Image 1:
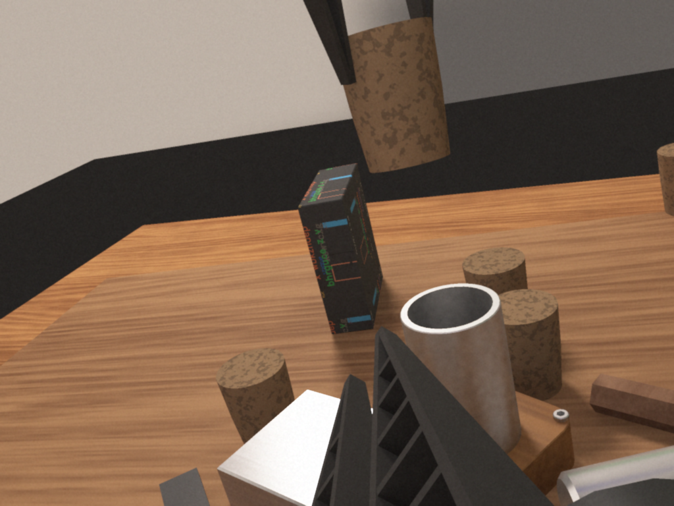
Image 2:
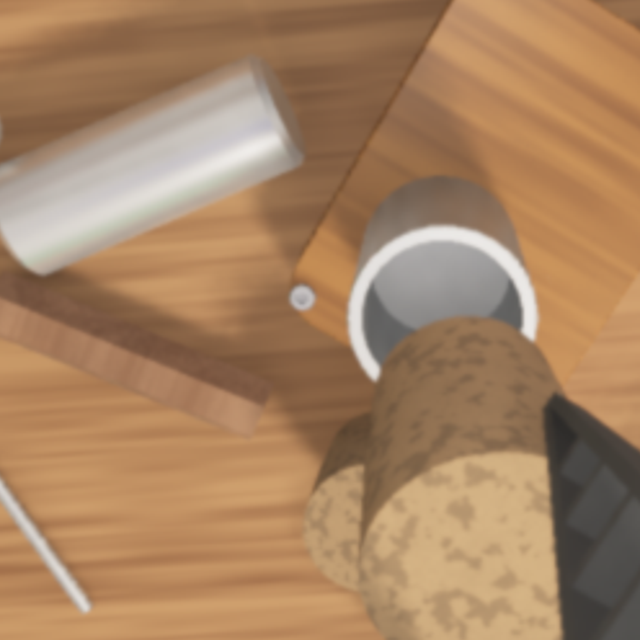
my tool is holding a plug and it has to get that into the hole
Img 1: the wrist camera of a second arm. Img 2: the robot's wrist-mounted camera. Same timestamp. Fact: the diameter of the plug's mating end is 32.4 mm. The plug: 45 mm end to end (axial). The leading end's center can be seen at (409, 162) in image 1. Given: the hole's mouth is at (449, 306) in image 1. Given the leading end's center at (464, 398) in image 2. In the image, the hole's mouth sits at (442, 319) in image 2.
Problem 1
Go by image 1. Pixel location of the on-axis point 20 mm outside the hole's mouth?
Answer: (440, 259)
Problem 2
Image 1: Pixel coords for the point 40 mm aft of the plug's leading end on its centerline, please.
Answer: (384, 46)
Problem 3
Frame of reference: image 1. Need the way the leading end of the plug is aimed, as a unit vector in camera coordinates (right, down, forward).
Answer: [0.23, 0.95, 0.20]
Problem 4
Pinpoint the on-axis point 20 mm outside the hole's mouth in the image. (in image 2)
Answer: (443, 348)
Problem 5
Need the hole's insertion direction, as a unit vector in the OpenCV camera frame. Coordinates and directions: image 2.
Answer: [0.00, -0.27, 0.96]
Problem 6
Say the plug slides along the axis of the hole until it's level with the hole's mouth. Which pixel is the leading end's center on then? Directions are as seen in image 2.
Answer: (457, 299)
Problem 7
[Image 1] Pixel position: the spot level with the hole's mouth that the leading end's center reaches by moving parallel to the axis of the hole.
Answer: (439, 312)
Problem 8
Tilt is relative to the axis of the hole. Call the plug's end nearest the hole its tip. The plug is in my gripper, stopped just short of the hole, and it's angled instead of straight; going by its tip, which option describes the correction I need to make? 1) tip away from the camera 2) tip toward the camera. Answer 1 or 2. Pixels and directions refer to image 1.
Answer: 1
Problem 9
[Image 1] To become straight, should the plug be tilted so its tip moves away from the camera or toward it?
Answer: It should be tilted so its tip moves away from the camera.
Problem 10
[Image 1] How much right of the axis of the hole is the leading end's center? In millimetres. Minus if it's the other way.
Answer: -4
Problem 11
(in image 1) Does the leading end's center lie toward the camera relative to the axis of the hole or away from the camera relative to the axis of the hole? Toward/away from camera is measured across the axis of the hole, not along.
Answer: toward
